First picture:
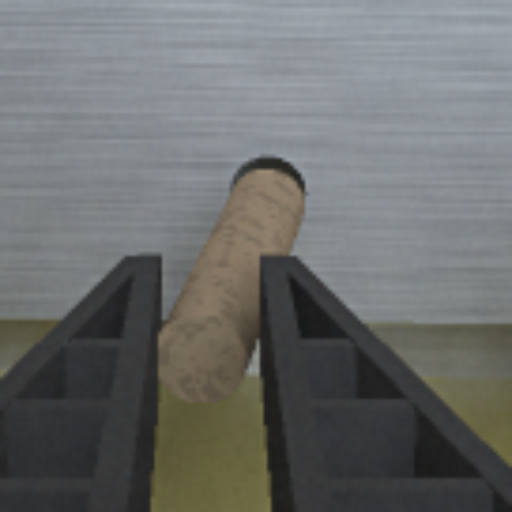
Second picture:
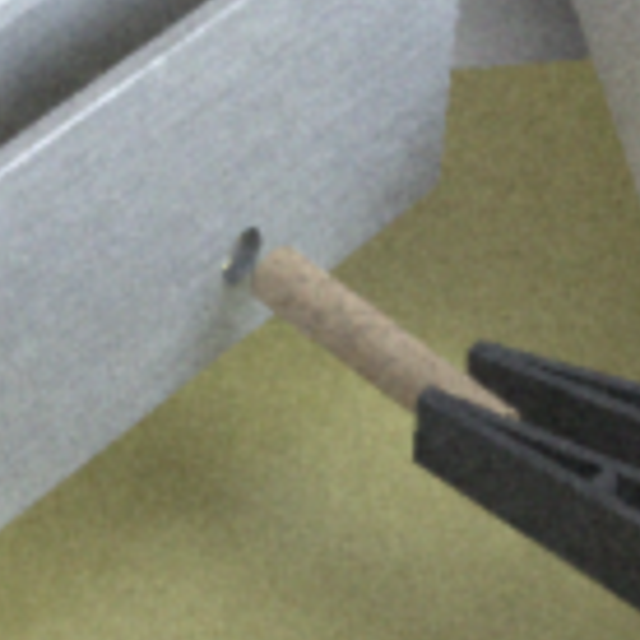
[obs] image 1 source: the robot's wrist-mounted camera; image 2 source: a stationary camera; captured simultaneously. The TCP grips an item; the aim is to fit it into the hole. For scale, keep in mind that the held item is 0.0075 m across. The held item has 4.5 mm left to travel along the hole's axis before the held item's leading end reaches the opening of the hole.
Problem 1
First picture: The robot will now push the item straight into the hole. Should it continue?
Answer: No. Swing the item's tail end 8° to the right and 5° toward the top of the picture, pivoting on its tip. Then slide it straight in.
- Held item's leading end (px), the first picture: x=267, y=205
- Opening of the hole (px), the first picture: x=267, y=193
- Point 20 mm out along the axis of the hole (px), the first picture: x=265, y=247
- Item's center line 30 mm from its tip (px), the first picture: x=215, y=324
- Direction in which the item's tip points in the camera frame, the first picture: [0.17, -0.31, 0.93]
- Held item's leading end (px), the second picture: x=272, y=271
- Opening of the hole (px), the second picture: x=242, y=256
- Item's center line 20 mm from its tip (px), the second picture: x=392, y=360
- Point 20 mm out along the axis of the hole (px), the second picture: x=377, y=324
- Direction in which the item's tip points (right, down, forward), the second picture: [-0.73, -0.53, 0.43]
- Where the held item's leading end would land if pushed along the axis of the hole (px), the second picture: x=242, y=256
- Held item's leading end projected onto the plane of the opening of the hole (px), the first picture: x=267, y=194
